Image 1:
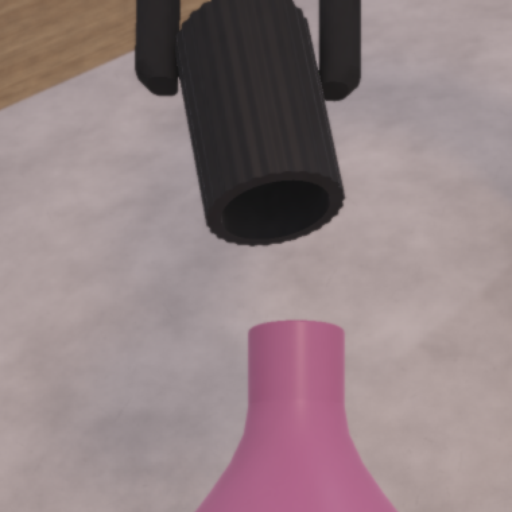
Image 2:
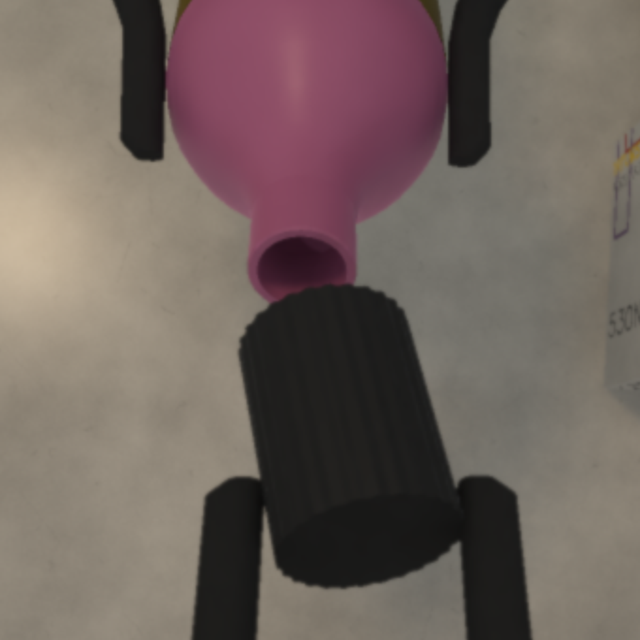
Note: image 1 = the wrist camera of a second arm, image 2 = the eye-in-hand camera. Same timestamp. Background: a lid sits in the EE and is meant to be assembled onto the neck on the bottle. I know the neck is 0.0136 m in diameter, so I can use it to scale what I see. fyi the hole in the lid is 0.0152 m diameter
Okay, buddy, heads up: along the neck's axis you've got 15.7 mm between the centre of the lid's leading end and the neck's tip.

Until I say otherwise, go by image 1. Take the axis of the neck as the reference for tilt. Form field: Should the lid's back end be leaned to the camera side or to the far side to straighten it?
The back end should be leaned 8° to the camera side.
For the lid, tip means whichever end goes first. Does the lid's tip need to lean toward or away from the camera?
It needs to lean away from the camera.
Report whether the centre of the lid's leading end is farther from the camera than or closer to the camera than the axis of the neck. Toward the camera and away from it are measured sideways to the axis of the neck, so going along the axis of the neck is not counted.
Closer
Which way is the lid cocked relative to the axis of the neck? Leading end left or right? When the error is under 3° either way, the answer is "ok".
Right
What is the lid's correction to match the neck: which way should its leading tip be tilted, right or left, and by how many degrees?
Left, 11 degrees
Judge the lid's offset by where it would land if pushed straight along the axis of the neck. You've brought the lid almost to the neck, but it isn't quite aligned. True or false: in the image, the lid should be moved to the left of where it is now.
False
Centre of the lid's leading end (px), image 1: (275,211)
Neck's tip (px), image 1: (296,330)
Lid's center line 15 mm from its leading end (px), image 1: (256,113)
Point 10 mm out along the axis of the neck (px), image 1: (296,260)
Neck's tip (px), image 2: (302,272)
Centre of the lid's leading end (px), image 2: (324,342)
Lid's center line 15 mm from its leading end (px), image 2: (349,453)
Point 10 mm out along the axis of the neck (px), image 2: (300,327)
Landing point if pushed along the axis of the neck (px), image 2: (325,252)
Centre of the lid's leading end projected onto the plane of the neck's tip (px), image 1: (275,325)
